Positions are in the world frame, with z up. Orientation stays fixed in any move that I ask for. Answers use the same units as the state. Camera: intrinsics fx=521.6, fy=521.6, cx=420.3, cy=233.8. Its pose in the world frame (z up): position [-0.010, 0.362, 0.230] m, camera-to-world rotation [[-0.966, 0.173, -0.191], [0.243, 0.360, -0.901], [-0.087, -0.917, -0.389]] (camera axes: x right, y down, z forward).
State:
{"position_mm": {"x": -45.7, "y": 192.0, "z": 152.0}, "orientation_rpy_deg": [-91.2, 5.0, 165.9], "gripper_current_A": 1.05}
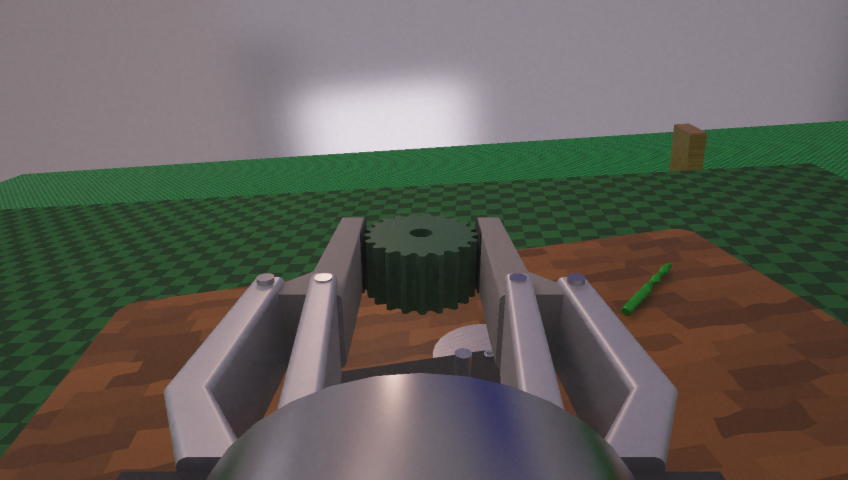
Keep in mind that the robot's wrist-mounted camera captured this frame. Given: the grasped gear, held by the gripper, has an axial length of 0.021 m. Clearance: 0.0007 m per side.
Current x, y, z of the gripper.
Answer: {"x": -45.7, "y": 192.0, "z": 152.0}
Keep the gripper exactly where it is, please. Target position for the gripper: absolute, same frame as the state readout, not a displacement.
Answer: {"x": -45.7, "y": 192.0, "z": 152.0}
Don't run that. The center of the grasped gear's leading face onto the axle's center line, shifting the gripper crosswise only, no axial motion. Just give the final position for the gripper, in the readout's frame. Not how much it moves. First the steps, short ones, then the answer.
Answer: Now at {"x": -45.7, "y": 192.0, "z": 152.0}
Move by {"x": -15.3, "y": 4.5, "z": -1.4}
x: -45.7 - 15.3 = -61.0
y: 192.0 + 4.5 = 196.5
z: 152.0 - 1.4 = 150.6
So: {"x": -61.0, "y": 196.5, "z": 150.6}
